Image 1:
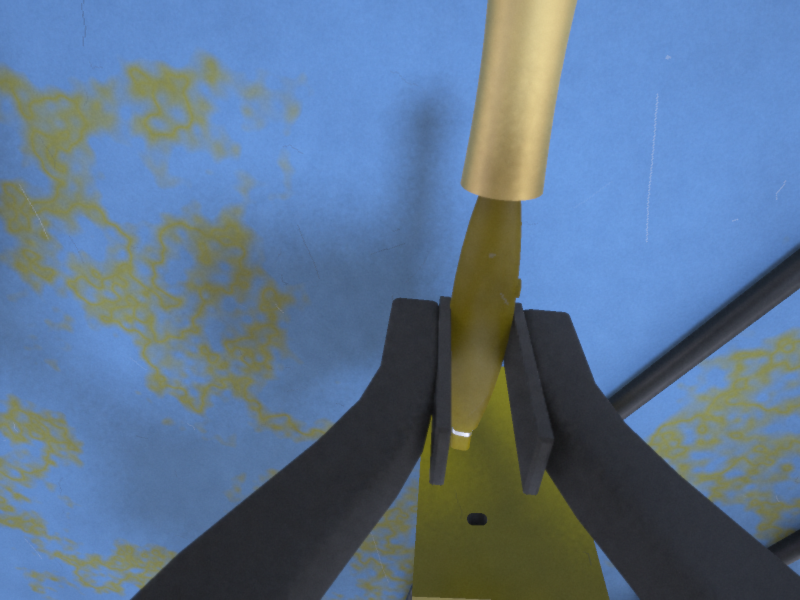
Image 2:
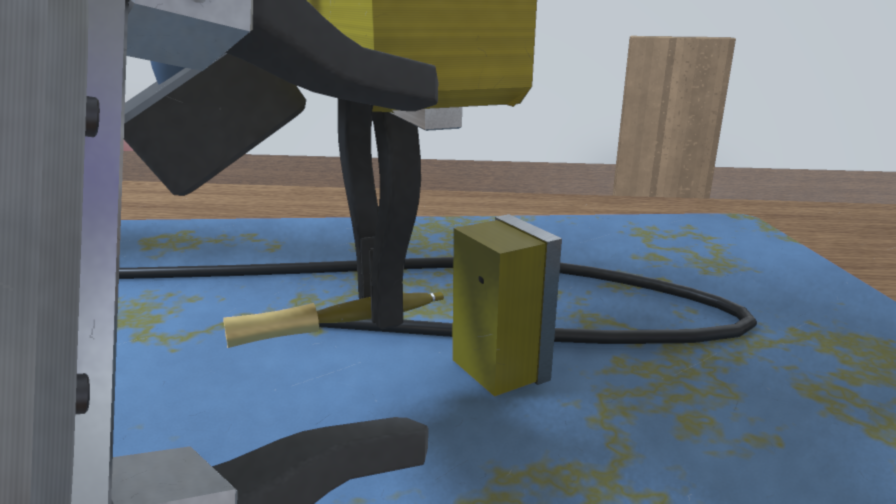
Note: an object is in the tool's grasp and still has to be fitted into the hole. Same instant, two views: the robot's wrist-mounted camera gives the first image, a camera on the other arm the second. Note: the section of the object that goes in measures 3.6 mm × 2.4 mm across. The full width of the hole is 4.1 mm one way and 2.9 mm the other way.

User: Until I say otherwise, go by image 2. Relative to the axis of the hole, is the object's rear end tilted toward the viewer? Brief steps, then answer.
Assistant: If it were straight, the object would be seen about 63° from end-on
It's seen about 70° from end-on
Its rear end leans 70 - 63 = 7° away from the viewer, so its tip points toward the viewer
Answer: No

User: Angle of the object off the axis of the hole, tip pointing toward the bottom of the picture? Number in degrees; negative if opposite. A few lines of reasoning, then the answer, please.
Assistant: Tip at (442,295)
50 mm back along its center line: (313,317)
If it were straight, that would be at (319,326)
The difference has a component of 9.7 px toward the top of the picture
At about 2.81 px/mm, that's 9.7 / 2.81 = 3.5 mm
Its rear end leans asin(3.5 / 50) = 4° that way, so its tip points toward the bottom of the picture
Answer: +4

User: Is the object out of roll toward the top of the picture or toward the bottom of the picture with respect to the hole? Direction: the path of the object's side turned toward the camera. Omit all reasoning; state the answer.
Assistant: Down

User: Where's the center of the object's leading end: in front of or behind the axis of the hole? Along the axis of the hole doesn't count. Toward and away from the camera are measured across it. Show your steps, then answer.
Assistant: Image 2: tip at (442,295), hole at (481,279)
Image 1: tip at (459,444), hole at (477,519)
Let g be the gap along the axis, d the offset away from image 2's camera, and s the offset downward in image 2
s ≈ 2.4 mm
In image 2 it looks 16.3 mm out along the axis: 0.86 g + 0.51 d = 16.3
In image 1 it looks -3.0 mm across the axis (right is positive): 0.86 d - 0.51 s = -3.0
Solving: g = 20.2 mm, d = -2.1 mm
Answer: In front

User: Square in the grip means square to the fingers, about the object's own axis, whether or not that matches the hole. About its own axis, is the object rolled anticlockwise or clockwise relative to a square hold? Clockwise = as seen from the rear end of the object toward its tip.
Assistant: Clockwise

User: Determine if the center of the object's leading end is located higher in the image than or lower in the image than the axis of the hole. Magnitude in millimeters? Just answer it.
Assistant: 2.4 mm lower
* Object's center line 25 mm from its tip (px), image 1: (477,335)
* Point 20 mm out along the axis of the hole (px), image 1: (476,450)
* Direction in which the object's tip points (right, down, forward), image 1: [-0.05, 0.85, 0.52]
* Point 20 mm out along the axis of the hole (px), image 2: (438,290)
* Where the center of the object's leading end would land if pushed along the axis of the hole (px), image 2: (485,285)
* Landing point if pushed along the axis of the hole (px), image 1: (462,514)
